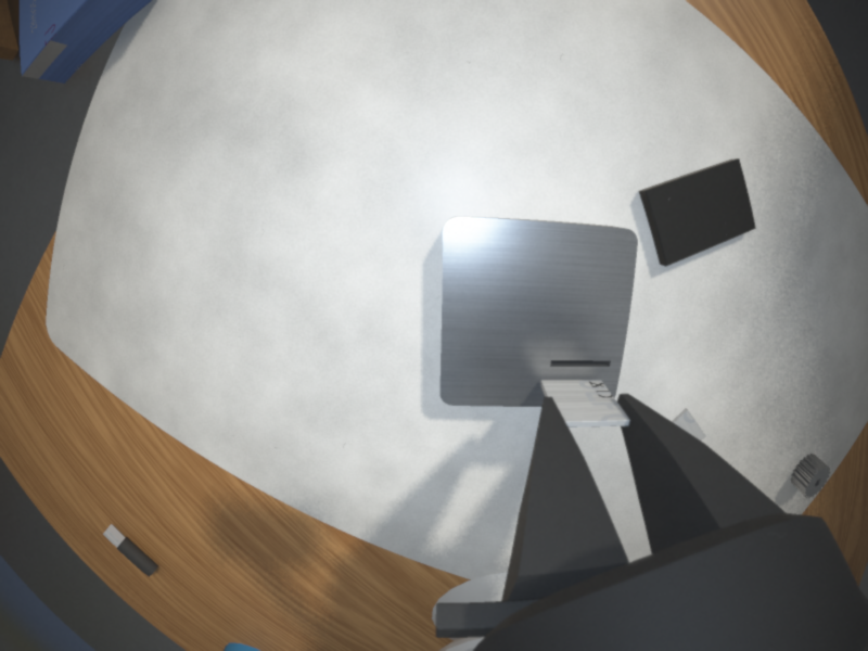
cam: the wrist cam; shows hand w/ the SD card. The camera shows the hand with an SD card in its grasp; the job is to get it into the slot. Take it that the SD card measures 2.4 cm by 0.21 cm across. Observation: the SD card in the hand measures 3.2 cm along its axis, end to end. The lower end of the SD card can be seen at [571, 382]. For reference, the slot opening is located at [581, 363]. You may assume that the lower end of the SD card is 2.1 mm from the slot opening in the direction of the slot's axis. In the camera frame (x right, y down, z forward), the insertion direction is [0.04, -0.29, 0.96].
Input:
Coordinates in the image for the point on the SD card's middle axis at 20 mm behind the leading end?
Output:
[584, 406]

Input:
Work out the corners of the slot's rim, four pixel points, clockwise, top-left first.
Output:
[551, 359], [610, 360], [609, 366], [550, 366]

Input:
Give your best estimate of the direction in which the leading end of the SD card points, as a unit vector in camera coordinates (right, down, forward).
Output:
[0.08, -0.28, 0.96]

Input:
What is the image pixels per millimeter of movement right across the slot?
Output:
2.4

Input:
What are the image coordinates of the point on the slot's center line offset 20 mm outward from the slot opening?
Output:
[598, 385]

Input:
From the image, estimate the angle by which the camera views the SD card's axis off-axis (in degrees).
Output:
28

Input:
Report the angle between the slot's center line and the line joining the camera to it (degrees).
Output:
29

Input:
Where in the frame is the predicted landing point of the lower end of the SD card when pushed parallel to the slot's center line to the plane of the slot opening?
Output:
[570, 380]

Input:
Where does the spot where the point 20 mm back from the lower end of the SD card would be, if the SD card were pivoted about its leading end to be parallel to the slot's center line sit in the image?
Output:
[586, 407]

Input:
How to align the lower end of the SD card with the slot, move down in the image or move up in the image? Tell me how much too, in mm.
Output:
7 mm up

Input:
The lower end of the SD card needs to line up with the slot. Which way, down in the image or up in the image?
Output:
Up

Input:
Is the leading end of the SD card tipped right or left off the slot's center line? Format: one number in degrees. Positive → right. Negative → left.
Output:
2

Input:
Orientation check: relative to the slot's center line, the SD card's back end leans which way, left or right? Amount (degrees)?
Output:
2 degrees left

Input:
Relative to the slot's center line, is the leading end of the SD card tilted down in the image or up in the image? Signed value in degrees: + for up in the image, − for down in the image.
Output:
-1

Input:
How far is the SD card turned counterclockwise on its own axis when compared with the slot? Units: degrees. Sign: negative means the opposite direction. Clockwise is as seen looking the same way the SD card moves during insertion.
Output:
1

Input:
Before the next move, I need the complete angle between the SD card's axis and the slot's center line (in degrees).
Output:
2
